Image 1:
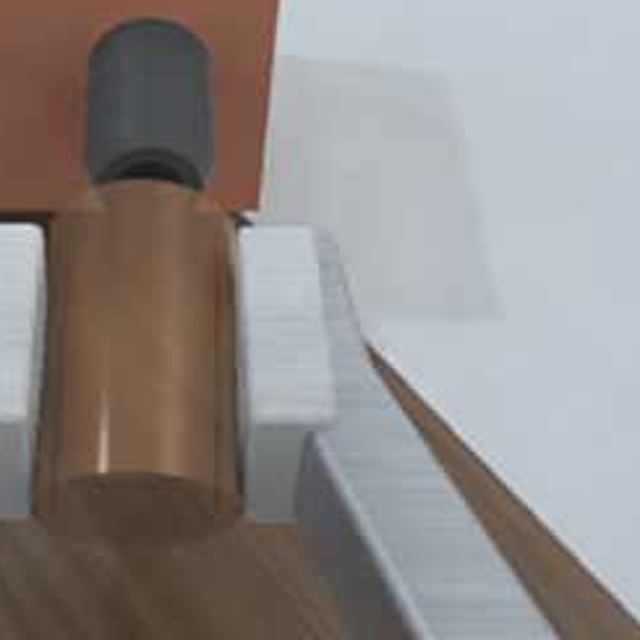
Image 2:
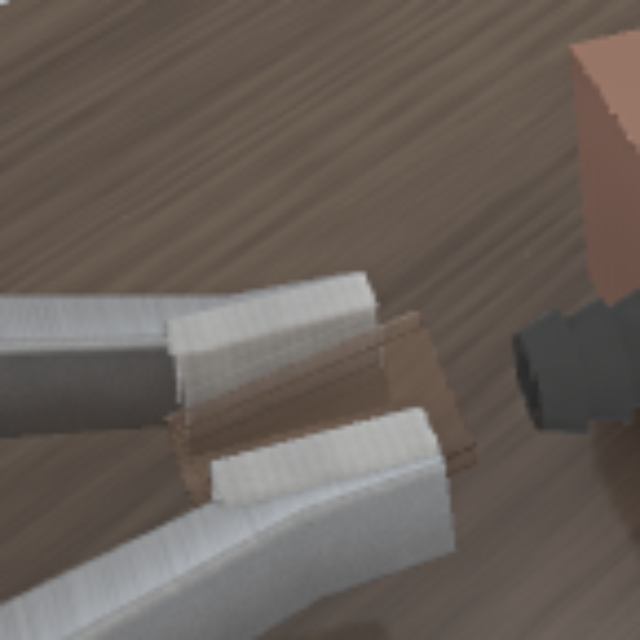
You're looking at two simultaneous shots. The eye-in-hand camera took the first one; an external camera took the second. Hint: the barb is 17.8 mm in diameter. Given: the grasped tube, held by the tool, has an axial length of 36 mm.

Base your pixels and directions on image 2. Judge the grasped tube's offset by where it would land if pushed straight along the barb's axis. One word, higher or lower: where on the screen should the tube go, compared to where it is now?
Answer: lower
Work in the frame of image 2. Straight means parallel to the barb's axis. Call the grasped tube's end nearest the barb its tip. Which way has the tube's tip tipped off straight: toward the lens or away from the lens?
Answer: Toward the lens, by 9°.
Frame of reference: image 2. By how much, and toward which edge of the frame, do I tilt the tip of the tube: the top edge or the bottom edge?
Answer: 9° toward the bottom edge
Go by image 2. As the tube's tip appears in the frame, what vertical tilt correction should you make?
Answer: Tip tilted down
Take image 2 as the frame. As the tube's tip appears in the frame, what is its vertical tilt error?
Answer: Tip tilted up
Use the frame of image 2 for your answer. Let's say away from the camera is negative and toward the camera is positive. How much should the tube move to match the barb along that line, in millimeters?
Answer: -0.8 mm
